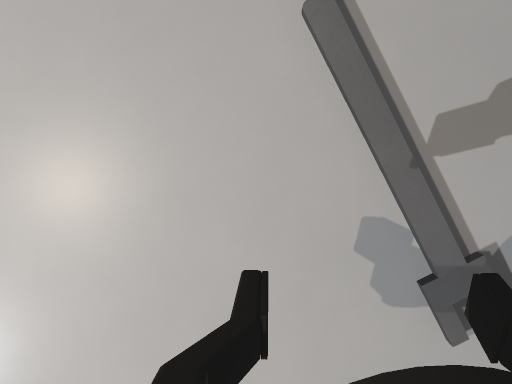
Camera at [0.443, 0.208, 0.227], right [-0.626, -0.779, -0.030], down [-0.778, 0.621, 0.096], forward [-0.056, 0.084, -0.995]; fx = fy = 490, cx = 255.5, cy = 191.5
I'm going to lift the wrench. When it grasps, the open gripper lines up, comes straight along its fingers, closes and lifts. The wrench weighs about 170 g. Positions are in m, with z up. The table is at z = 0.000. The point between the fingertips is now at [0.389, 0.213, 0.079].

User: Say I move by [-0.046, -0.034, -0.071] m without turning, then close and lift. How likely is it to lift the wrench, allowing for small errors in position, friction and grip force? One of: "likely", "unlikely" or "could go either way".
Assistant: could go either way

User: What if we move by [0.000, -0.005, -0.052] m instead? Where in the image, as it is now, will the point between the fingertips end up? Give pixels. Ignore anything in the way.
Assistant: [352, 246]

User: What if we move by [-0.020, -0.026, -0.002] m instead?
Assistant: [473, 287]

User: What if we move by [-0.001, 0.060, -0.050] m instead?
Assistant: [230, 345]

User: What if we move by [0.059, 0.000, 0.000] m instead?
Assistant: [247, 142]

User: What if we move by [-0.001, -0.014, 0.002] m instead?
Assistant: [407, 269]

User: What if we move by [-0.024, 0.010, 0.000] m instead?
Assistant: [389, 369]

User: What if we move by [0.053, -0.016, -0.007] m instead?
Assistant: [301, 124]
